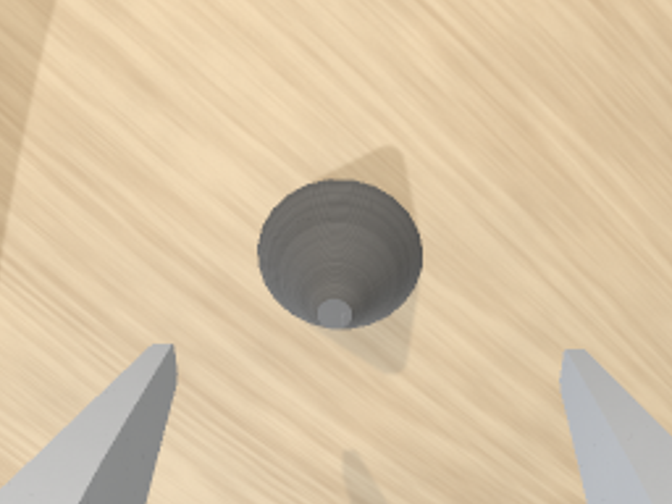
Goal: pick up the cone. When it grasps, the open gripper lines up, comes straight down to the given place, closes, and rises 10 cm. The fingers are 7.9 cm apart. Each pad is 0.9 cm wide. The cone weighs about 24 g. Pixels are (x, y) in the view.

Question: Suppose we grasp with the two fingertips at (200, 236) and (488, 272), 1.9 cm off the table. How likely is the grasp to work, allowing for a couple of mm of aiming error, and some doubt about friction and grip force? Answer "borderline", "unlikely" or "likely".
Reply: borderline
